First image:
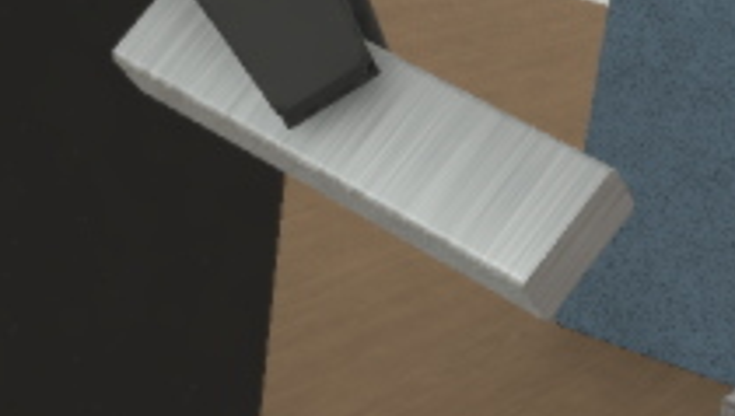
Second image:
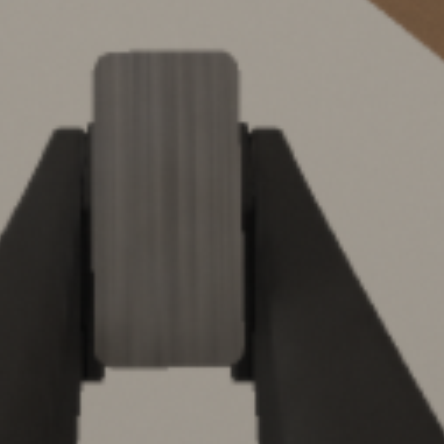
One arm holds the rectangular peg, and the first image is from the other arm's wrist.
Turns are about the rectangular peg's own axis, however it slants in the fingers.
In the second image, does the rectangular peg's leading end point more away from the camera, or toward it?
away
